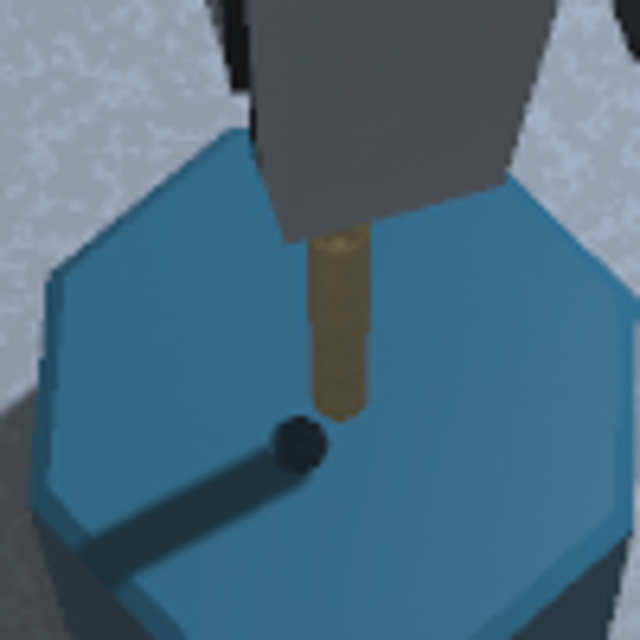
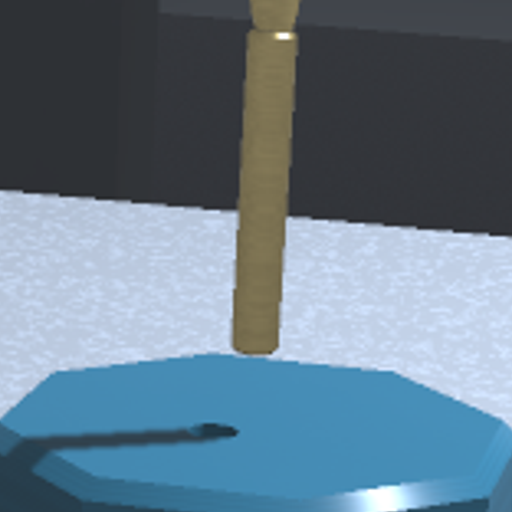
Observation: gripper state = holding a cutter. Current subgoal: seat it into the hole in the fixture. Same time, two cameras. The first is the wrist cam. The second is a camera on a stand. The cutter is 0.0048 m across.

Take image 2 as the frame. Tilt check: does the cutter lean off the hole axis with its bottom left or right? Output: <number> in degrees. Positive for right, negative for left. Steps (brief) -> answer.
Bottom at (254, 350)
30 mm back along its center line: (271, 54)
If it were straight, that would be at (268, 54)
The difference has a component of 2.7 px right
At about 10.22 px/mm, that's 2.7 / 10.22 = 0.3 mm
Its tail end leans asin(0.3 / 30) = 1° that way, so its bottom points left
Answer: -1
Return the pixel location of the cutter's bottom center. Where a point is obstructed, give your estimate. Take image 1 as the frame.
(339, 397)
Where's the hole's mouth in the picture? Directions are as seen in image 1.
(298, 444)
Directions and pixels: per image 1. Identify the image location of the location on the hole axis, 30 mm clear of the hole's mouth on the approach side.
(288, 296)
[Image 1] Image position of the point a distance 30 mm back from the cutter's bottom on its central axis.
(338, 236)
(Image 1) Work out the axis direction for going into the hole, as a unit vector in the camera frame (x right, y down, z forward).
[0.01, 0.30, 0.96]
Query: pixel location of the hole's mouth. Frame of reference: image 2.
(213, 431)
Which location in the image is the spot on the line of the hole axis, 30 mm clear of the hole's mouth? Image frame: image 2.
(226, 139)
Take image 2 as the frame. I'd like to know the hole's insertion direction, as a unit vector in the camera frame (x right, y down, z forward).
[-0.04, 0.94, 0.32]
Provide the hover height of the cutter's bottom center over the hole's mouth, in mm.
8.6 mm
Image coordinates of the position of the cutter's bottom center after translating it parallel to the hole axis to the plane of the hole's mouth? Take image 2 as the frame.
(250, 432)
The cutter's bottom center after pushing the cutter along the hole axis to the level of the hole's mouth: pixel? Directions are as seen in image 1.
(341, 436)
